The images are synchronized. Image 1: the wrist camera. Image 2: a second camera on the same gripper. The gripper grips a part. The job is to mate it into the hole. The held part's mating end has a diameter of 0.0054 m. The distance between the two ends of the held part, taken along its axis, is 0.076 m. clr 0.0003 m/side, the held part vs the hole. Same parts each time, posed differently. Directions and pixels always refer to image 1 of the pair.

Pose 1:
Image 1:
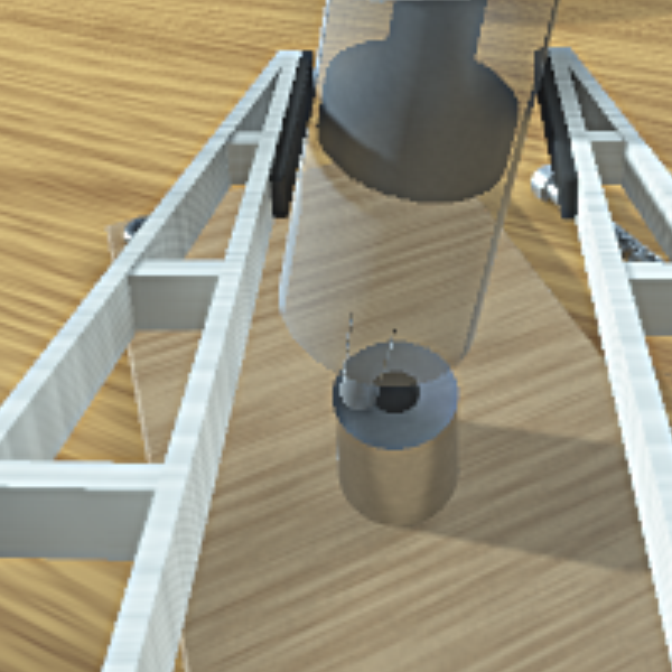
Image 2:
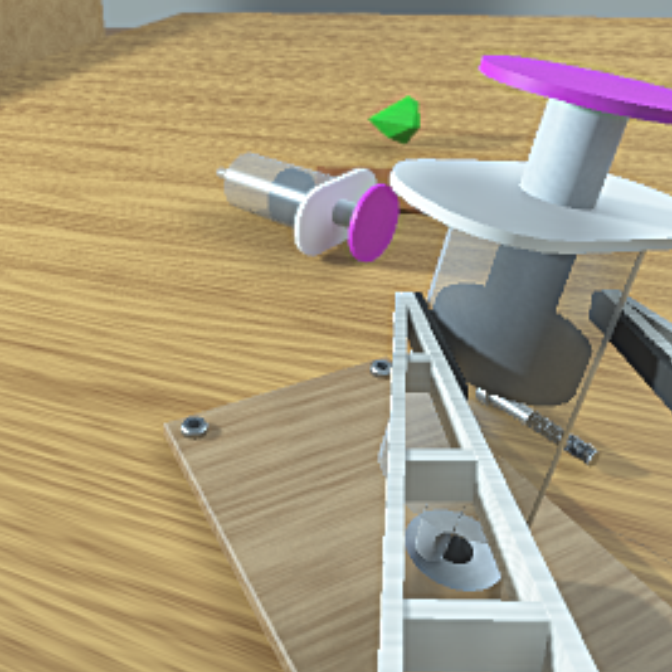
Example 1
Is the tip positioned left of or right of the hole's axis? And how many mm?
left, 4 mm

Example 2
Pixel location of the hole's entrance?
(395, 392)

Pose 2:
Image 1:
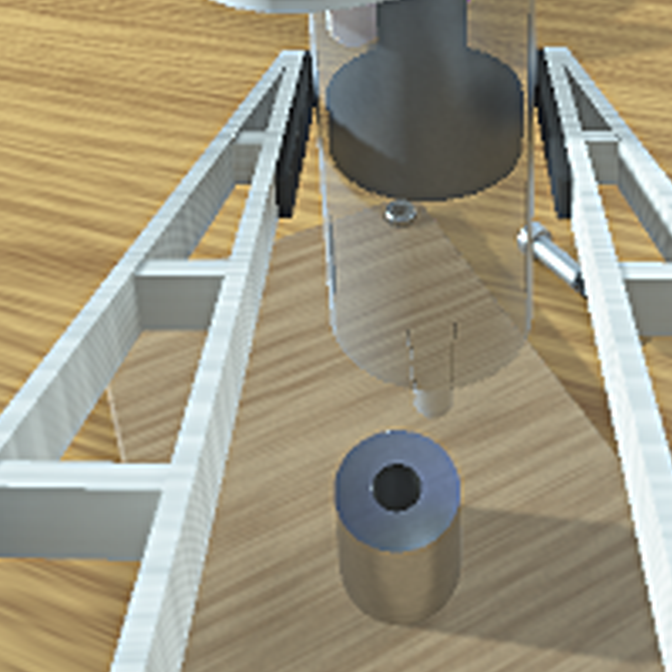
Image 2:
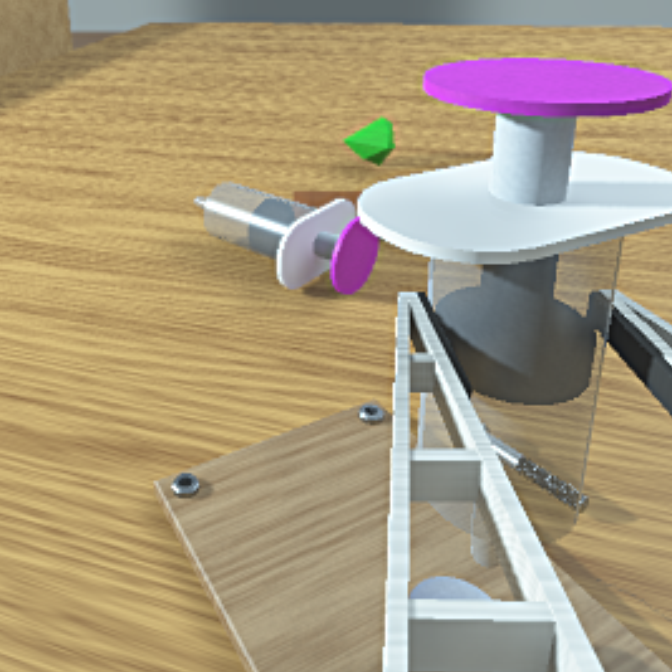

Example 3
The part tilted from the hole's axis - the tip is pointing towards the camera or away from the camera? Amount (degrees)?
towards, 1 deg

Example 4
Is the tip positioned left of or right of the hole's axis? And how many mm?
right, 5 mm

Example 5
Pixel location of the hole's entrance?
(396, 487)

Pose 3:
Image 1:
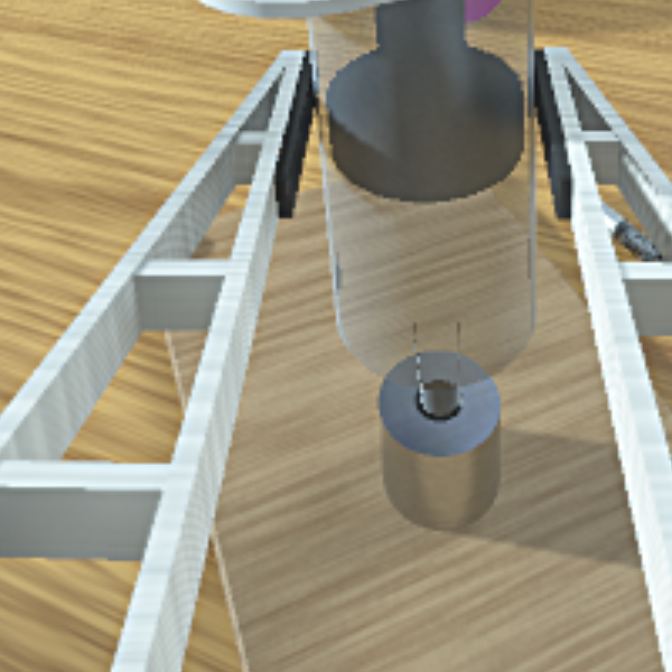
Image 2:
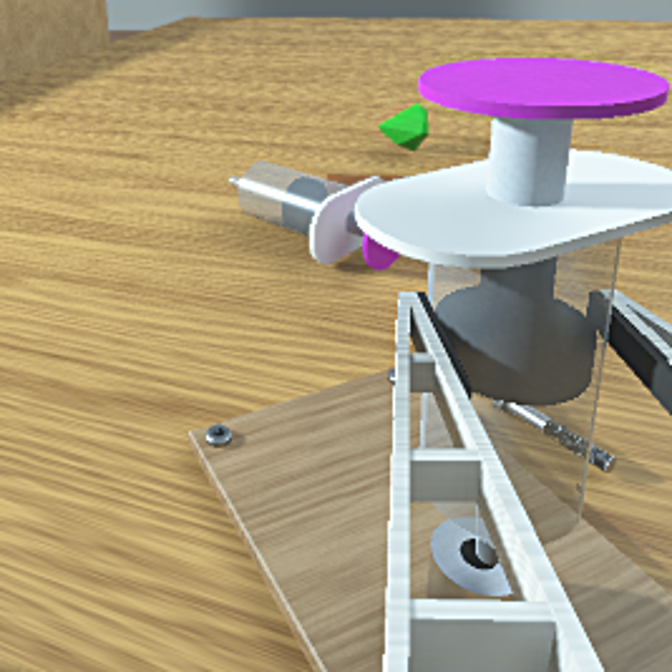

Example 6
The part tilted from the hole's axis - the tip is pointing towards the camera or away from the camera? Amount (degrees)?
0 deg

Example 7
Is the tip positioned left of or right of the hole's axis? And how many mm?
0 mm

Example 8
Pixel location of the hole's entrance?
(439, 400)

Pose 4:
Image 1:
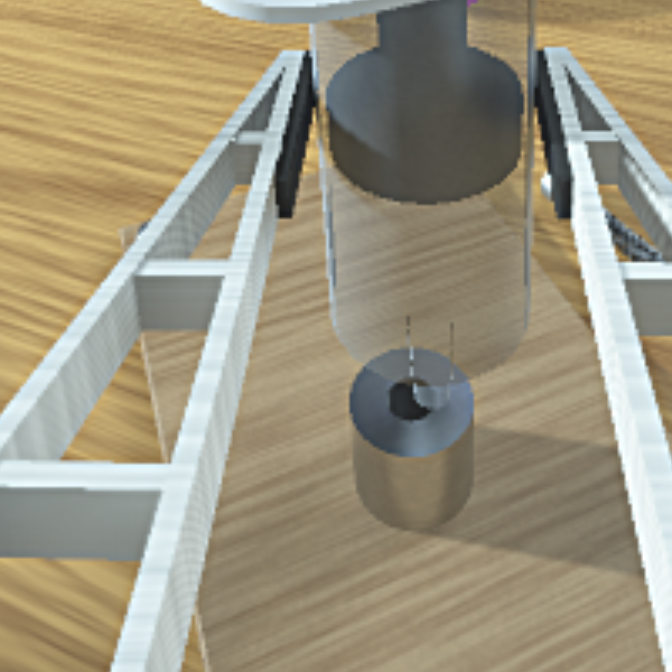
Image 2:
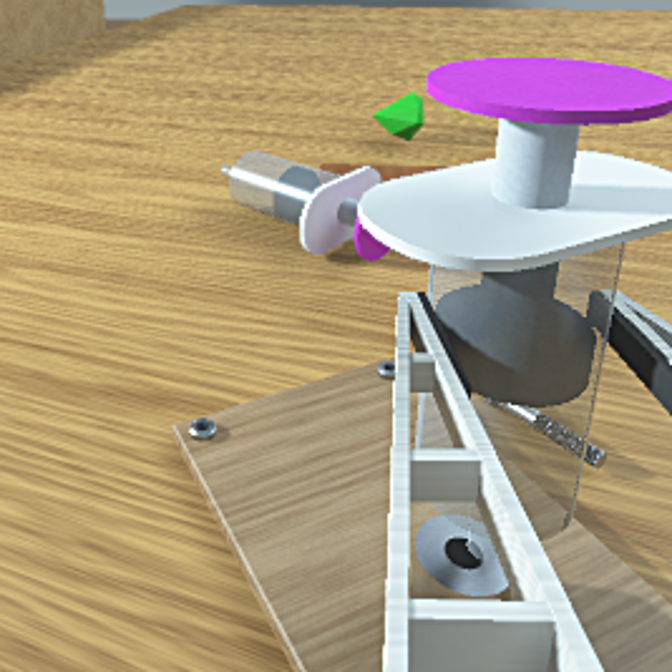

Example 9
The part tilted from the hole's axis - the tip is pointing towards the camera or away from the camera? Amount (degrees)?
0 deg

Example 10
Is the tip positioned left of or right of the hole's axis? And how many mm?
right, 3 mm

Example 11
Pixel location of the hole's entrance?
(411, 398)
